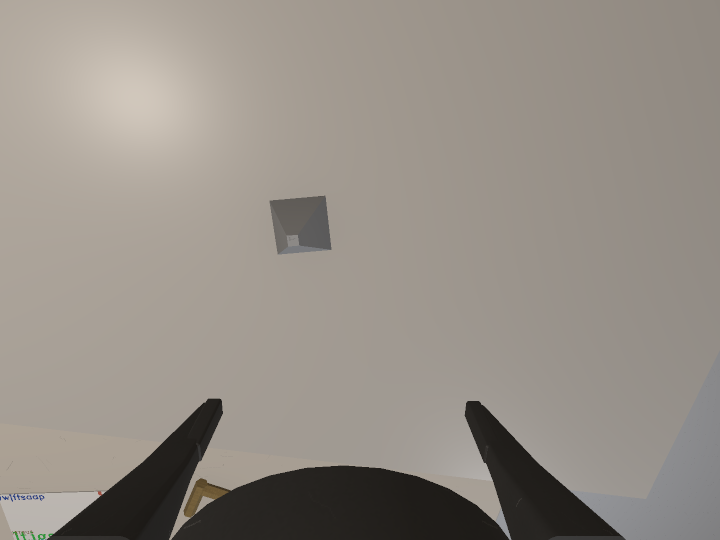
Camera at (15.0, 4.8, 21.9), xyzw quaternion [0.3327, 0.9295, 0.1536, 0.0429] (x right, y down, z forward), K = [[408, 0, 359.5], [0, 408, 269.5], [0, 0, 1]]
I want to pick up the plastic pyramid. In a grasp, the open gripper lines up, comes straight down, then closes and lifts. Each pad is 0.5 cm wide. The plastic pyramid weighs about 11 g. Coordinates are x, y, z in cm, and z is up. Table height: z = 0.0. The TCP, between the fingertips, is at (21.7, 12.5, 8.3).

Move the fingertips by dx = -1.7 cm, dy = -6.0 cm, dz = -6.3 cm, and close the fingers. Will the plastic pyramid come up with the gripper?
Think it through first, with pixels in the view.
Open fingertips: (198, 229) and (392, 233)
Their height above the table: 2.0 cm
Way in: clear.
The fingers overlap it by 1.3 cm from their tips.
Width at the pads: 1.4 cm
Once gripped, the pads press on it about 20° from head-on.
Weight: about 11 g
Center of mass: (298, 229), 0.2 cm horizontally from the middle of where it's gripped
The pads can hold that.
Answer: Yes

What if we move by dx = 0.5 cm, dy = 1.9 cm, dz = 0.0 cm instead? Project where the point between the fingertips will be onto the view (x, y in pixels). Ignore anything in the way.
(365, 443)

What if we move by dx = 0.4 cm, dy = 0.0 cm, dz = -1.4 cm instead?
(338, 391)

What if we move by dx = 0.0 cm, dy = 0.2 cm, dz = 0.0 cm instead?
(347, 409)

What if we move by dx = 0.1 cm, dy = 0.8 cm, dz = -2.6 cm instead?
(355, 384)
